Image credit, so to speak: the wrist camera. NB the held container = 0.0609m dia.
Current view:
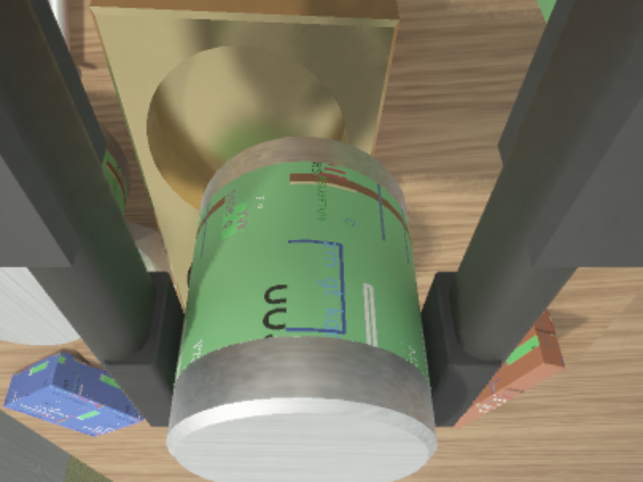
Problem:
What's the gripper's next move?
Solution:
Shift the held container 17.8 mm left. Then push it straight in.

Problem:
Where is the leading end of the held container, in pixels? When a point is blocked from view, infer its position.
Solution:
(303, 224)

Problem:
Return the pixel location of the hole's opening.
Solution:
(249, 152)

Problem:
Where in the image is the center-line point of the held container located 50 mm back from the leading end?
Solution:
(302, 370)

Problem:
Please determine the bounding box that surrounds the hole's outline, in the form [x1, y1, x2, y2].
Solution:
[147, 46, 348, 226]

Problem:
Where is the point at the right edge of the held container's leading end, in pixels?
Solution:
(396, 230)

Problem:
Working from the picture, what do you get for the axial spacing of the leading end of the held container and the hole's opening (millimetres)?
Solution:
30.7 mm

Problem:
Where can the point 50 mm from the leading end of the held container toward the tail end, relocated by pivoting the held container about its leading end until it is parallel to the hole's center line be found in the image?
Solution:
(303, 370)

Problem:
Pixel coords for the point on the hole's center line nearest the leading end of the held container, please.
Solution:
(243, 221)

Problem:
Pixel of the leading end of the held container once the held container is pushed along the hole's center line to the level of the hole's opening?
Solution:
(303, 156)
